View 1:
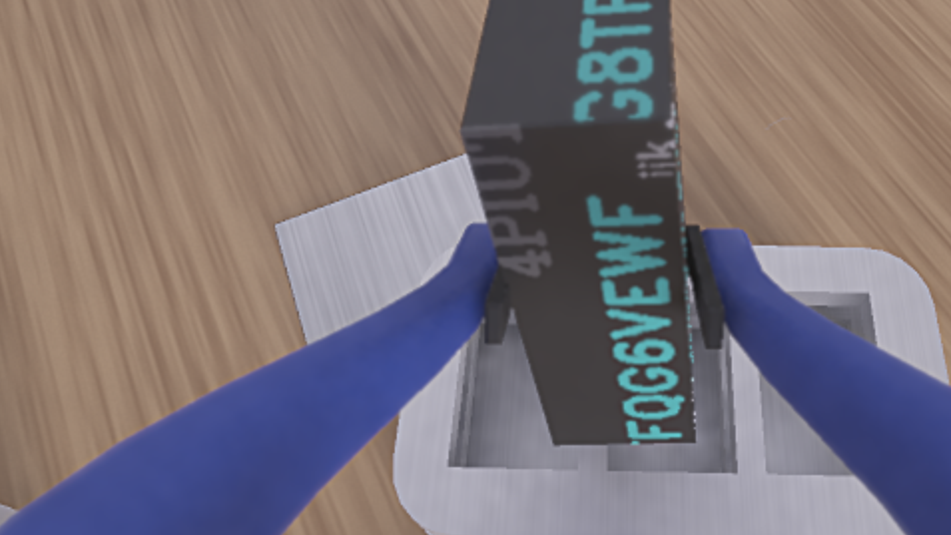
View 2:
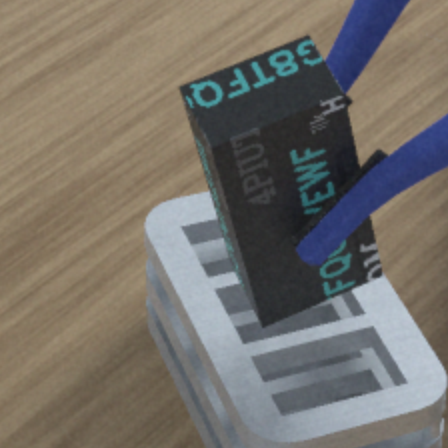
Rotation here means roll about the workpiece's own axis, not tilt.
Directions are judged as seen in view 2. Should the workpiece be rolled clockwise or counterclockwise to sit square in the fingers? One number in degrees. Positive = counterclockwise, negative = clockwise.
+1
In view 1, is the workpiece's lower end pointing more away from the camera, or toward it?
Away
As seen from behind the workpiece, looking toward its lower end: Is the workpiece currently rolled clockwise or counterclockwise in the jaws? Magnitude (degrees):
1° clockwise
